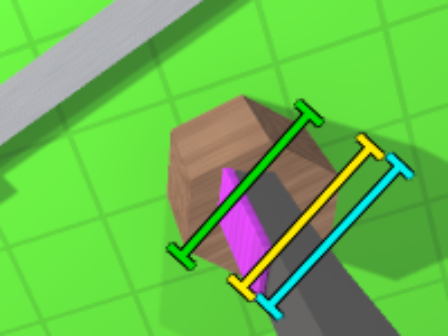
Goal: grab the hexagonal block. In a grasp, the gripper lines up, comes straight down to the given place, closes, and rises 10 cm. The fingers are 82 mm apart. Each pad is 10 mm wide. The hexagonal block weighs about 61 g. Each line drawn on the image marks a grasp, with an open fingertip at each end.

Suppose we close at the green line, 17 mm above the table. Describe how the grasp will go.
It's held firmly, and lifts cleanly.
